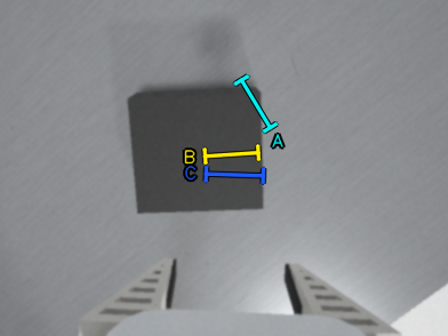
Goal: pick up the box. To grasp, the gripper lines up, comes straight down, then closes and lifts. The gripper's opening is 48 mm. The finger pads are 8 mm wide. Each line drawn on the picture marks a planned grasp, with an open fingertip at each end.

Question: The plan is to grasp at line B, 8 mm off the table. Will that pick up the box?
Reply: No
